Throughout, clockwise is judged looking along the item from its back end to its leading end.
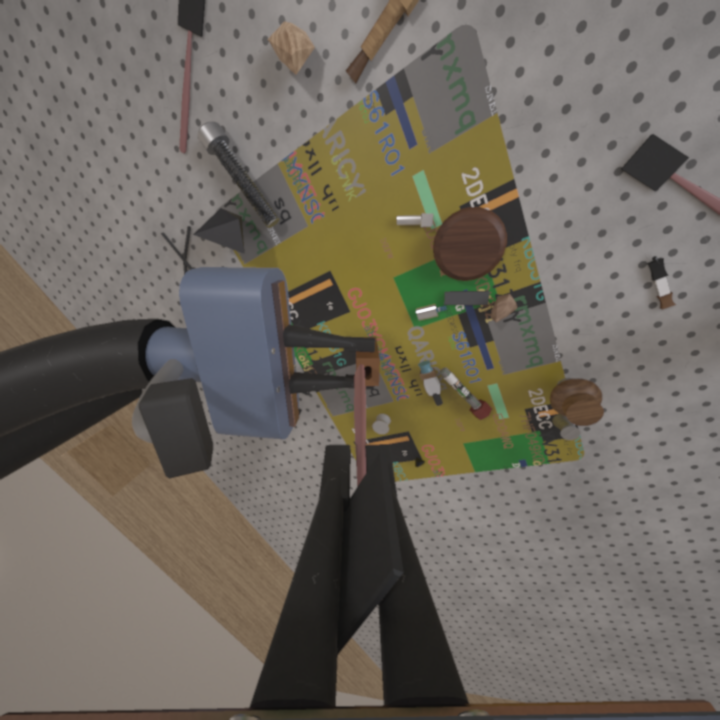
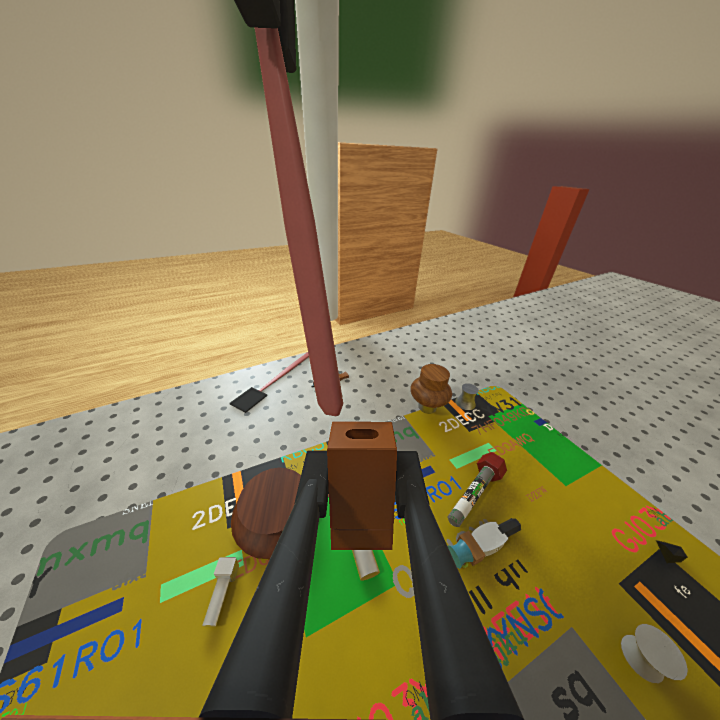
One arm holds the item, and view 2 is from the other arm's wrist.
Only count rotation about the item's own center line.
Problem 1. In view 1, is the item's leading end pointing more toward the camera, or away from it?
Away
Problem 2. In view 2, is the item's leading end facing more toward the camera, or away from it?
Away
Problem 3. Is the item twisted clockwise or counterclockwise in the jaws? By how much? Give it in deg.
28° clockwise
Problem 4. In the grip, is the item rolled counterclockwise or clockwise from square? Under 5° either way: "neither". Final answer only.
Clockwise
